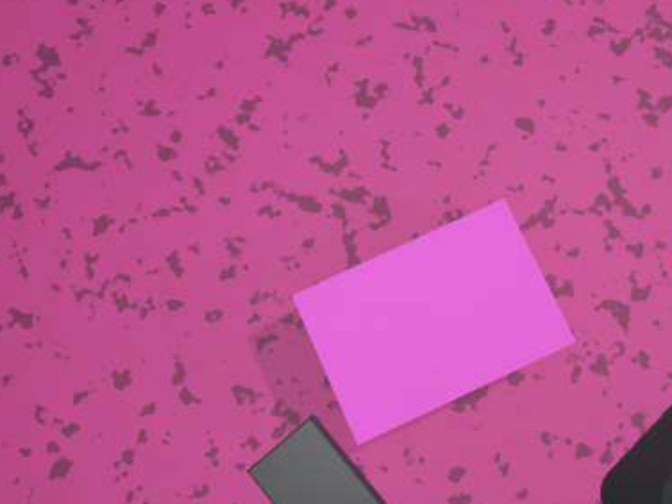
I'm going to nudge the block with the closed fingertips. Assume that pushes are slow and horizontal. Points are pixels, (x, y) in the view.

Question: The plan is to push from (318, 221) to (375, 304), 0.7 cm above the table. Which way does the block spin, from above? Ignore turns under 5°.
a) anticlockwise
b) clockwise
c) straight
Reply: a

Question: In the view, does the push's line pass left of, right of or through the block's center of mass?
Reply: Left of it

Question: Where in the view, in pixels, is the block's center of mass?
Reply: (431, 321)

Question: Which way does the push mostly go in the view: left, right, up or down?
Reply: down
